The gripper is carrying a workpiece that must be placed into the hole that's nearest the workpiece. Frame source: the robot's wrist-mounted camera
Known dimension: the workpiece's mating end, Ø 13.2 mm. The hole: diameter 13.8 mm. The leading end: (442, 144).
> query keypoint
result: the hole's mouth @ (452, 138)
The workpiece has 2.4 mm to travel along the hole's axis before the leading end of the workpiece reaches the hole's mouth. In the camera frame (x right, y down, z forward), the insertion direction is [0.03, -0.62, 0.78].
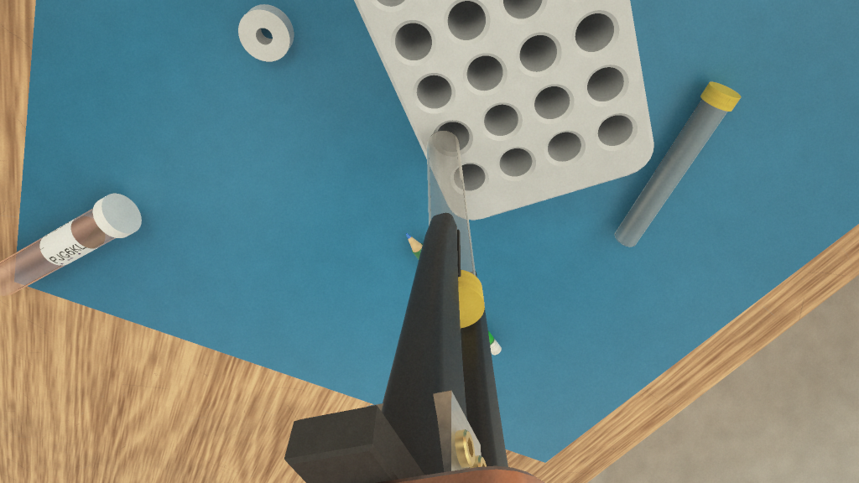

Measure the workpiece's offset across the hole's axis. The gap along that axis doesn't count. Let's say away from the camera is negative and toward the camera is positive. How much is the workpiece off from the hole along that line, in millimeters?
-1 mm
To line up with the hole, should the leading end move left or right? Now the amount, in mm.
right, 4 mm
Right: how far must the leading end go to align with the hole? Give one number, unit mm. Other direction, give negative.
+4
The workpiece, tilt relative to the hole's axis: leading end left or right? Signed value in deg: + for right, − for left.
-3
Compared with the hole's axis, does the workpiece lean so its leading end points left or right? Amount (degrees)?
left, 3 degrees
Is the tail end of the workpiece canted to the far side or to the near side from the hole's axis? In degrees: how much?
near side, 1 degree
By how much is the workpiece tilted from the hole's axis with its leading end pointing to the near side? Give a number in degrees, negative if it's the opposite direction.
-1
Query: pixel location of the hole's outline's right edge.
(469, 139)
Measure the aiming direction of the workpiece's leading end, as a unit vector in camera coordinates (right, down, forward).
[-0.02, -0.61, 0.79]
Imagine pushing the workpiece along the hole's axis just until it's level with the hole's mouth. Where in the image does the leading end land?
(442, 141)
